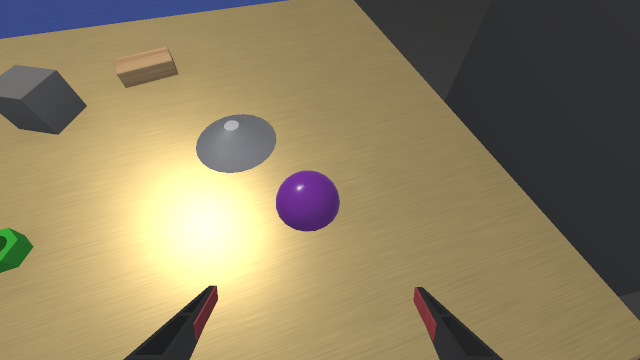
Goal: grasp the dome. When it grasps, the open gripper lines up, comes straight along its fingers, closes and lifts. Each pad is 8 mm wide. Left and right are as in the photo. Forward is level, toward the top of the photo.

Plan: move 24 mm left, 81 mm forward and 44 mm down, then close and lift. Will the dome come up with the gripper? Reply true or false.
true

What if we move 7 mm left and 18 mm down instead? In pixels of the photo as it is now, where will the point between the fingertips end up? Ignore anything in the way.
(302, 301)

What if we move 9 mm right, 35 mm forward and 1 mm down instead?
(331, 228)
